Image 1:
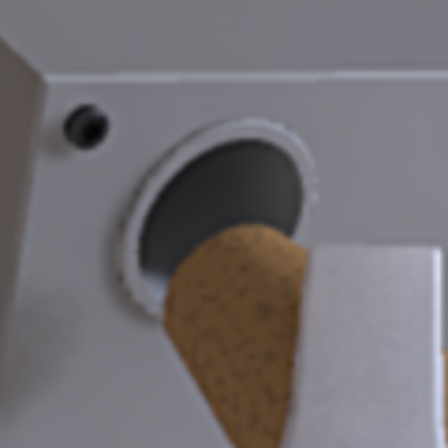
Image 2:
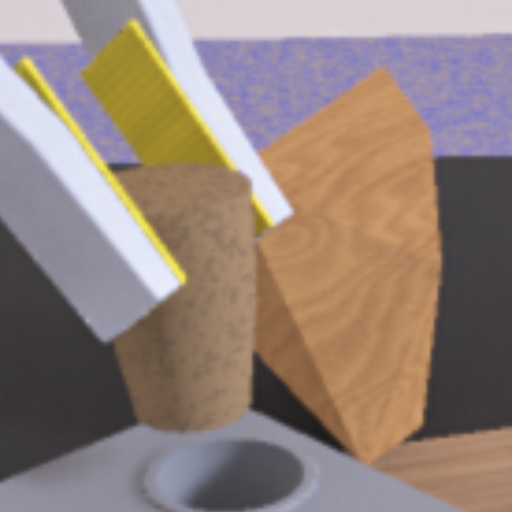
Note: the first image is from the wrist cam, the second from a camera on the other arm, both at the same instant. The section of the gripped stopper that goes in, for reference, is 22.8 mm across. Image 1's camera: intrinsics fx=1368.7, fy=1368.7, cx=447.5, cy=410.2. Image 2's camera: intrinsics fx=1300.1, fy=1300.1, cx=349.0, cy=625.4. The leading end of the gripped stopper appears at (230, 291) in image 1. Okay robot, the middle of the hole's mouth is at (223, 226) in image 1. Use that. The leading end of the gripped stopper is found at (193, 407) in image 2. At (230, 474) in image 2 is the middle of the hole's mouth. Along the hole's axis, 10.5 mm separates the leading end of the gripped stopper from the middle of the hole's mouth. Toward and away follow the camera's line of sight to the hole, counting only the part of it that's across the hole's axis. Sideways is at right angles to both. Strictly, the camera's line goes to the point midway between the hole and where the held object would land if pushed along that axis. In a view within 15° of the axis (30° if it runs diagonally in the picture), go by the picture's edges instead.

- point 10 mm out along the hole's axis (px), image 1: (270, 269)
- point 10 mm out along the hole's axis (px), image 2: (226, 417)
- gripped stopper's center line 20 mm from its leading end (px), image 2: (178, 283)
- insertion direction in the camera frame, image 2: [0.01, 0.81, 0.59]
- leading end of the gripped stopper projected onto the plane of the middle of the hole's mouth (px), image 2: (198, 466)
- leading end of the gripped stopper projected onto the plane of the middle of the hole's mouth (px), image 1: (181, 245)

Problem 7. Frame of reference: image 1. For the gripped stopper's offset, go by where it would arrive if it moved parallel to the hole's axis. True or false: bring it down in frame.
False

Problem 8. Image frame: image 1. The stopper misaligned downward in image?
Yes

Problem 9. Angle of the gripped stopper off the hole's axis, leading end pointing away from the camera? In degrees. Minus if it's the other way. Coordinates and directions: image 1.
1

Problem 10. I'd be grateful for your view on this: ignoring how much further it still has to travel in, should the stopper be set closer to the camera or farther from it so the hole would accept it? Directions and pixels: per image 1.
farther

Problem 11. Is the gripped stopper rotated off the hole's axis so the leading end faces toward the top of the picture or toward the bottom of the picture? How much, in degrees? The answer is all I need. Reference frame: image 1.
2° up

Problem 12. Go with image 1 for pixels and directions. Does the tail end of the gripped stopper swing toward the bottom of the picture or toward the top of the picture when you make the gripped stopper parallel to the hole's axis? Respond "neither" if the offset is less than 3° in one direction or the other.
neither

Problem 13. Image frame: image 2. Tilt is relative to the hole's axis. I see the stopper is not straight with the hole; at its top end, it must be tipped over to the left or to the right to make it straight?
It must be tipped to the right.
